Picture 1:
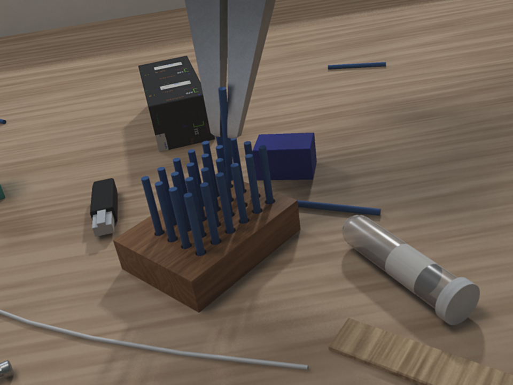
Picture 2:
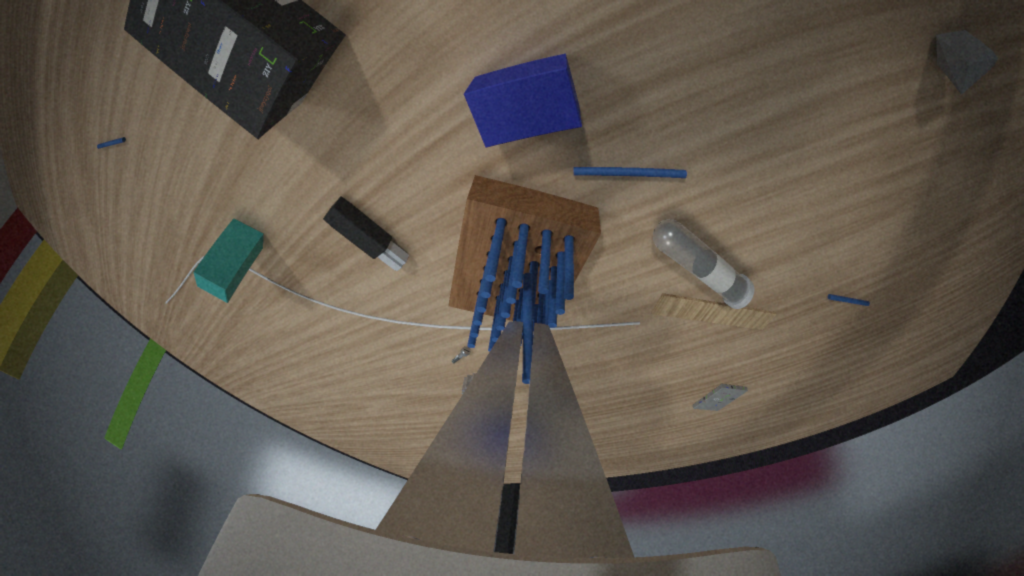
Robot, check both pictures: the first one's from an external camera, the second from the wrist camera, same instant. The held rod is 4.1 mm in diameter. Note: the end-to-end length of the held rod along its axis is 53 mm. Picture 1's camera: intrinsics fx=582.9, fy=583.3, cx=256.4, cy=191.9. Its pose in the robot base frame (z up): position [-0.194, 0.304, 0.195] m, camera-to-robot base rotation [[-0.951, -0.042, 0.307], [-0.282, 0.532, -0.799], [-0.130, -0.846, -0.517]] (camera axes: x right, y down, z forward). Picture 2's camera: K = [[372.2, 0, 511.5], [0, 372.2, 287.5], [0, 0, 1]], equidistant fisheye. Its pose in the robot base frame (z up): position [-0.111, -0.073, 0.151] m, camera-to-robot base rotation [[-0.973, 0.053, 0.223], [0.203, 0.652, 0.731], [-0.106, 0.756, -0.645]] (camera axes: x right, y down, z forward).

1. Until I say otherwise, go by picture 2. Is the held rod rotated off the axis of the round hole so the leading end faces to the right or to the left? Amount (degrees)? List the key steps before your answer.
Leading end at (527,275)
50 mm back along its center line: (527,373)
If it were straight, that would be at (516,374)
The difference has a component of 10.9 px to the right
At about 2.68 px/mm, that's 10.9 / 2.68 = 4.1 mm
Its rear end leans asin(4.1 / 50) = 5° that way, so its leading end points to the left
Answer: left, 5°
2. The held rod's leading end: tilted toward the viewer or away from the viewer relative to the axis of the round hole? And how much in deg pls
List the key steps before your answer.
Leading end at (527,275)
50 mm back along its center line: (527,373)
If it were straight, that would be at (516,374)
The difference has a component of 0.9 px toward the viewer
At about 1.21 px/mm, that's 0.9 / 1.21 = 0.7 mm
Its rear end leans asin(0.7 / 50) = 1° that way, so its leading end points away from the viewer
Answer: away, 1°
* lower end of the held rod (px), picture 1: (230,179)
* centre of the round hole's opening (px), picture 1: (242,205)
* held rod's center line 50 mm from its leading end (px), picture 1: (222,94)
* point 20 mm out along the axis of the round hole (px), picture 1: (237,174)
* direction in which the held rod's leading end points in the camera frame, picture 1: [0.05, 0.84, 0.54]
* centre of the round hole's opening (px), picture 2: (540,250)
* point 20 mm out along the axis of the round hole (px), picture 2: (537,281)
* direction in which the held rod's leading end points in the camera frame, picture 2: [0.02, -0.75, 0.66]
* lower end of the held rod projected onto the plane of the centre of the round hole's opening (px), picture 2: (530,250)
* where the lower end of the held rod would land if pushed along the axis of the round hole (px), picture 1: (234,204)
